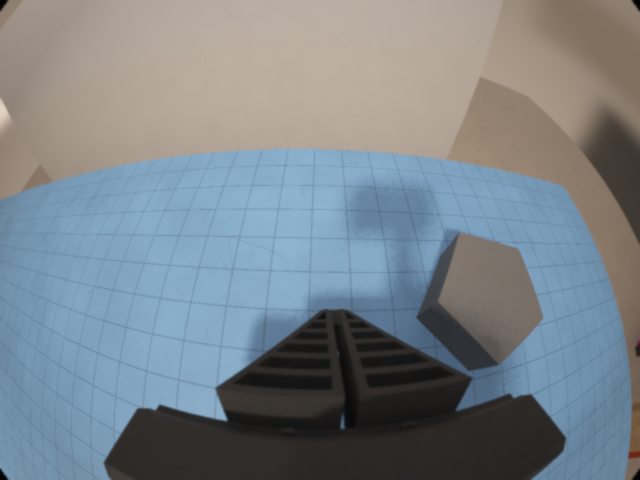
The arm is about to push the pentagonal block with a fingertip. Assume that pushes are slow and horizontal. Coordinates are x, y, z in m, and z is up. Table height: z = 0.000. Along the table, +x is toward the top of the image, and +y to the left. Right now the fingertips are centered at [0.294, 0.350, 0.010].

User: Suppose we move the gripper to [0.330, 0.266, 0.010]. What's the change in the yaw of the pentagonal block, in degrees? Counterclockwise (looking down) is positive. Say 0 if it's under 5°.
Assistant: -22

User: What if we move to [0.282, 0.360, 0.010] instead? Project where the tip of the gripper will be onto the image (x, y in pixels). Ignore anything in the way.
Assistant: [314, 343]
